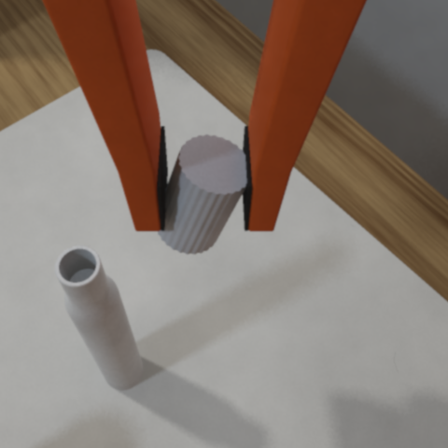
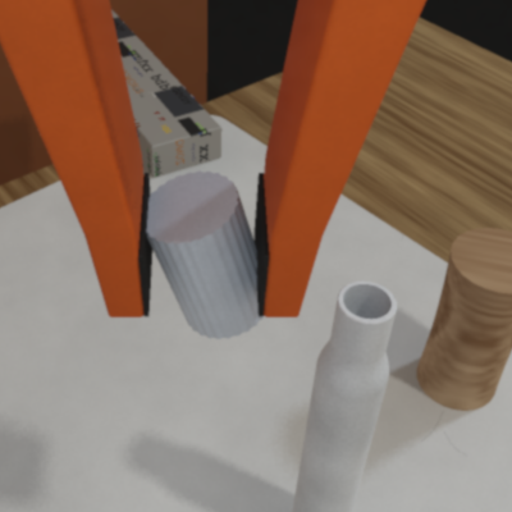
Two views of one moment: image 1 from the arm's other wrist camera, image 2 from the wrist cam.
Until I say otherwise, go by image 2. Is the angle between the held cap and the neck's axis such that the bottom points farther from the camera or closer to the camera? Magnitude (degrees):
7° farther
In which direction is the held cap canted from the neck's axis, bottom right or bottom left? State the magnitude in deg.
15° right
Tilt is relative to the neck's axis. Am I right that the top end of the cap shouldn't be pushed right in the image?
No
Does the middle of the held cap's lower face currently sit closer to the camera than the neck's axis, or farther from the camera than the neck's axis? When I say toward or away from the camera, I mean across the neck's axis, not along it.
Closer
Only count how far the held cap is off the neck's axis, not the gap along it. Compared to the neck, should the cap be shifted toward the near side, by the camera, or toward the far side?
Toward the far side, 15.0 mm.
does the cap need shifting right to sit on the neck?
yes
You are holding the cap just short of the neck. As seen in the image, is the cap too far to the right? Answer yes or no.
No
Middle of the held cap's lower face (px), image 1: (187, 225)
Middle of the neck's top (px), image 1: (77, 265)
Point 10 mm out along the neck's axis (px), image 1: (71, 250)
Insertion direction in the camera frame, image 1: [0.00, 0.54, 0.84]
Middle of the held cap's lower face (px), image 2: (227, 302)
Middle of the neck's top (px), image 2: (367, 301)
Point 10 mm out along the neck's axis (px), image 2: (373, 271)
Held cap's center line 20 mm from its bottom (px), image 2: (203, 242)
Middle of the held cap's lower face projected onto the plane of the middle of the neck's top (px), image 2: (226, 328)
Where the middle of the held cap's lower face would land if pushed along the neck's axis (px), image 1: (188, 239)
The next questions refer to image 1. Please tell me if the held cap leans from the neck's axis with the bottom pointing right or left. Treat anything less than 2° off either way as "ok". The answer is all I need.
Left
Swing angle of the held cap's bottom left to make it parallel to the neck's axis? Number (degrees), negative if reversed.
-16
